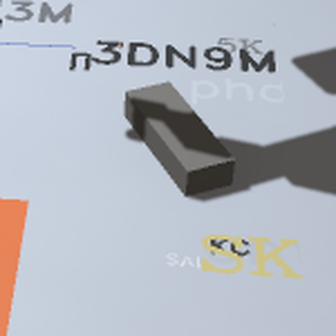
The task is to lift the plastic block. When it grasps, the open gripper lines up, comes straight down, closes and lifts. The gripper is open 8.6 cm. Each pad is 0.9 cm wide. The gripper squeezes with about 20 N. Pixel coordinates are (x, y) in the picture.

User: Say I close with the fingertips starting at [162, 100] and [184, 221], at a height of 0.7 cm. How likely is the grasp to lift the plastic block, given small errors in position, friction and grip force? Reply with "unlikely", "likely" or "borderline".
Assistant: unlikely
